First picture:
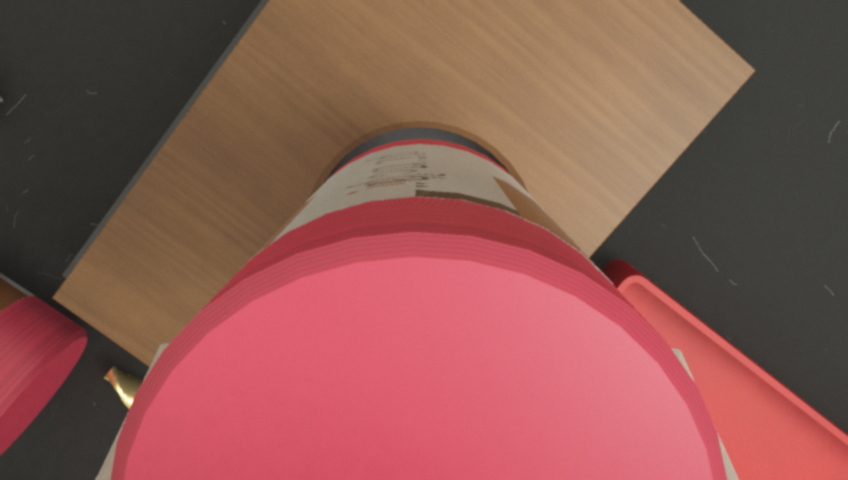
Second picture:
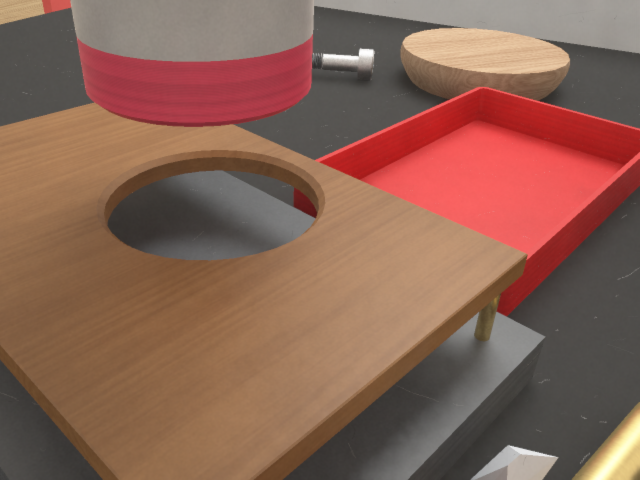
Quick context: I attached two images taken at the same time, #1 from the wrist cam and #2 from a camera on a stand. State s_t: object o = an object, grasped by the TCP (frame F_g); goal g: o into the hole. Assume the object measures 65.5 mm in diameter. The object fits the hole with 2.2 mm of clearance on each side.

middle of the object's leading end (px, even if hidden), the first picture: x=421, y=263
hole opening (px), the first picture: x=419, y=239
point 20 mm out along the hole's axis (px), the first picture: x=419, y=255
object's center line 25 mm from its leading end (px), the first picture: x=421, y=291
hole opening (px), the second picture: x=213, y=196
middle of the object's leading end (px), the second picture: x=201, y=87
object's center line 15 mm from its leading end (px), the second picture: x=198, y=36
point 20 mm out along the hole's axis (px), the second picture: x=210, y=140
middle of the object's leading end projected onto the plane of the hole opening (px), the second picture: x=208, y=195
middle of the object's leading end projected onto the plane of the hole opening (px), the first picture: x=422, y=234

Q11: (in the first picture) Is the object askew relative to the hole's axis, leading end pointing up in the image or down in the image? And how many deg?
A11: 0.0°

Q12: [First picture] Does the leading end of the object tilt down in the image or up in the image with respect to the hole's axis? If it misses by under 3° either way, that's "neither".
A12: neither

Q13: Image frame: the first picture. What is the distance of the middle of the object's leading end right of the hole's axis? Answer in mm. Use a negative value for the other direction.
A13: 0.7

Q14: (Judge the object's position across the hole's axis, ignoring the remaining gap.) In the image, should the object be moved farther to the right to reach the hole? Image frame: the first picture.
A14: No

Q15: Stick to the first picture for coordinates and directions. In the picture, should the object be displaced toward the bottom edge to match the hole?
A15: Yes

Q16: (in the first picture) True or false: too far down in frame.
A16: False
